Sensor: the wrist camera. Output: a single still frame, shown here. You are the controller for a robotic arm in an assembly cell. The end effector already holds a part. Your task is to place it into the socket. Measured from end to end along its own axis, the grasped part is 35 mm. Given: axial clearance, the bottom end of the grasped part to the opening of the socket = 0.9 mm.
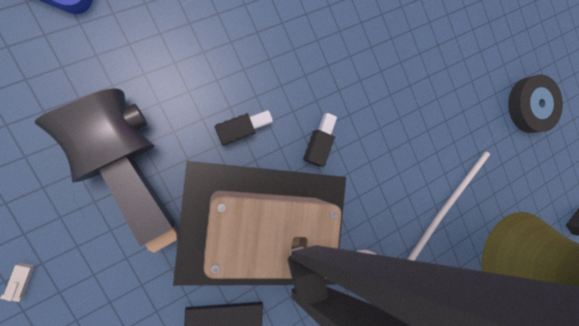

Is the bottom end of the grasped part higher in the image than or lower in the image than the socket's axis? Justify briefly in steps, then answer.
Tip at (298, 254), socket at (299, 245)
Gap along the axis ≈ 0.9 mm
Pushed straight in, it lands at (297, 254)
Its miss has a component of 9.1 px down in the image
Scale that way ≈ 1.83 px/mm
Offset = 9.1 / 1.83 = 5.0 mm
Final answer: lower
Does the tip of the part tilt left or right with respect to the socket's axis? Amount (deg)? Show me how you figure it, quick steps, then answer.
Tip at (298, 254)
30 mm back along its center line: (309, 282)
If it were straight, that would be at (317, 276)
The difference has a component of 8.2 px left
At about 2.15 px/mm, that's 8.2 / 2.15 = 3.8 mm
Its back end leans asin(3.8 / 30) = 7° that way, so its tip points right
Final answer: 7° right
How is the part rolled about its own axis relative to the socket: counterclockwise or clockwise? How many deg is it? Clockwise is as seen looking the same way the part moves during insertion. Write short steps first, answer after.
Across its tip, its midline runs from (291, 256) to (305, 253)
Matched to the socket, that would run from (291, 254) to (305, 255)
So it's rolled about 20° counterclockwise
Final answer: 20° counterclockwise
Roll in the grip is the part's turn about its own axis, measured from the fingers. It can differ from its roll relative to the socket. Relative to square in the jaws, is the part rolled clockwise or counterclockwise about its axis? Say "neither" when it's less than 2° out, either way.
counterclockwise
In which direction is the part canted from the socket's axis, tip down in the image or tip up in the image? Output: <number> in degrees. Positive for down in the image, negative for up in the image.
-5
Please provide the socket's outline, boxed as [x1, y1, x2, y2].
[291, 236, 308, 253]
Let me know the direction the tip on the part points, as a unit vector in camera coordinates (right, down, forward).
[-0.14, -0.10, 0.99]
